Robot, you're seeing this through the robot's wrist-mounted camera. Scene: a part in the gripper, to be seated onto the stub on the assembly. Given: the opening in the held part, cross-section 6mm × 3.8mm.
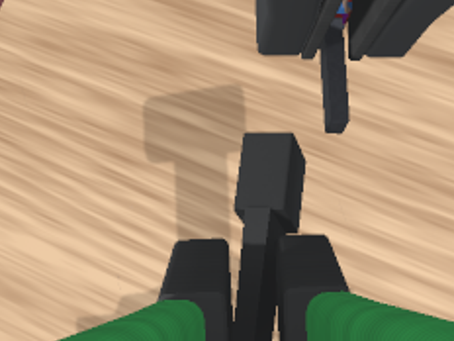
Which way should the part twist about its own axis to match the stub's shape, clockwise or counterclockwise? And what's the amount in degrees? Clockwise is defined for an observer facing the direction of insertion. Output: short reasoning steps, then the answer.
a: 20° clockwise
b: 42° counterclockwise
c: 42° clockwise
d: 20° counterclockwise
Across its leading end, its midline runs from x=251, y=146 to x=300, y=146
Matched to the stub, that would run from x=250, y=142 to x=300, y=150
So it's rolled about 20° counterclockwise
=> a
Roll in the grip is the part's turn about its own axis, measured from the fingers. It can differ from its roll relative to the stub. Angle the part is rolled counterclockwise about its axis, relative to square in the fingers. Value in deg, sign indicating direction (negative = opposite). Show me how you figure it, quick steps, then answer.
Across its leading end, its midline runs from x=251, y=146 to x=300, y=146
Square in the fingers, that would run from x=250, y=143 to x=301, y=149
So it's rolled about 14° counterclockwise
=> 14
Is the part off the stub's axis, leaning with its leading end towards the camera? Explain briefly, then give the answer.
If it were straight, the part would be seen about 70° from end-on
It's seen about 64° from end-on
Its rear end leans 70 - 64 = 6° towards the camera, so its leading end points away from the camera
=> No
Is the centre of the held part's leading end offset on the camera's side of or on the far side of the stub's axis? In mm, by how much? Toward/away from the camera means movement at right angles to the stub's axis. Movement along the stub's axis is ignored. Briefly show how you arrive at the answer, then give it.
Leading end at x=275, y=146, stub at x=337, y=128
Gap along the axis ≈ 3.6 mm
Pushed straight on, it lands at x=274, y=126
Its miss has a component of 6.4 px towards the camera
Scale that way ≈ 2.18 px/mm
Offset = 6.4 / 2.18 = 2.9 mm
=> Camera's side, 2.9 mm
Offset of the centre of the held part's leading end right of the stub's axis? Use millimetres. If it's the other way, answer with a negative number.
-10.7
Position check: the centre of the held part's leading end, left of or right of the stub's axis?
Left
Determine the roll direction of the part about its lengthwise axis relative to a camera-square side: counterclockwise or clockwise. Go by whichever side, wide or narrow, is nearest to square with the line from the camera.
Counterclockwise
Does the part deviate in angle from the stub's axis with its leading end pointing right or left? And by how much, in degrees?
Right, 9°
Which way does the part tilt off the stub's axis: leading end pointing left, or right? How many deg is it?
Right, 9°
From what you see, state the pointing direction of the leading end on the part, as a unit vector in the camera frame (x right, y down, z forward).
[0.10, -0.96, 0.27]
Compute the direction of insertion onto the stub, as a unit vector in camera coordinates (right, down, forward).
[-0.06, -0.99, 0.16]
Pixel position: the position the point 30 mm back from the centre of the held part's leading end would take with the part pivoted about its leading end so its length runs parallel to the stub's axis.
x=285, y=321
